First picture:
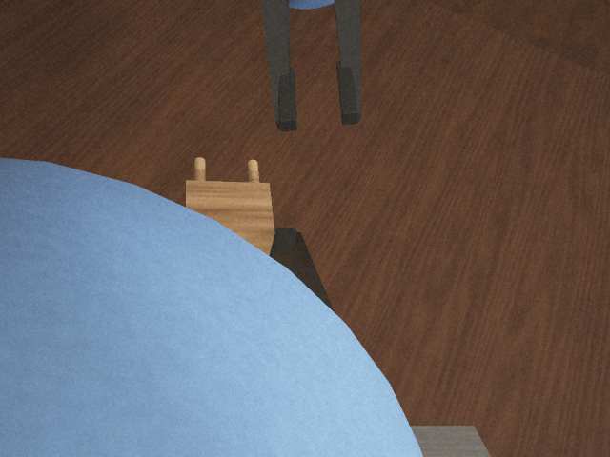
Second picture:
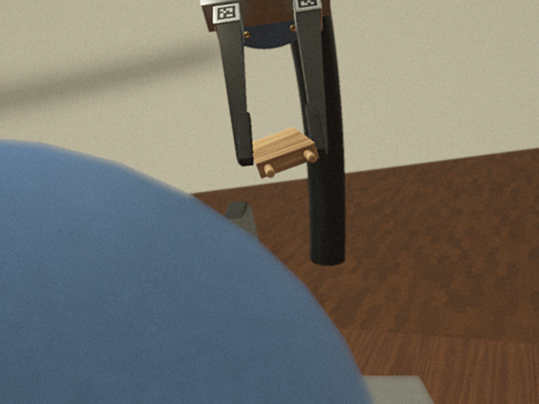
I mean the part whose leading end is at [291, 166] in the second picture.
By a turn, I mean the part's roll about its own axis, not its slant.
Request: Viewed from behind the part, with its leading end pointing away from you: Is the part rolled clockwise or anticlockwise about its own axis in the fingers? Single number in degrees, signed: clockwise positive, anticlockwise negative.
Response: 11
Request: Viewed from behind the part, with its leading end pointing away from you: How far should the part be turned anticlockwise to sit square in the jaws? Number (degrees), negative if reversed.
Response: 11
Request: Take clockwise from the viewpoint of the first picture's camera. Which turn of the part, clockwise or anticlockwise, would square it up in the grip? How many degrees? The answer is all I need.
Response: 11° anticlockwise
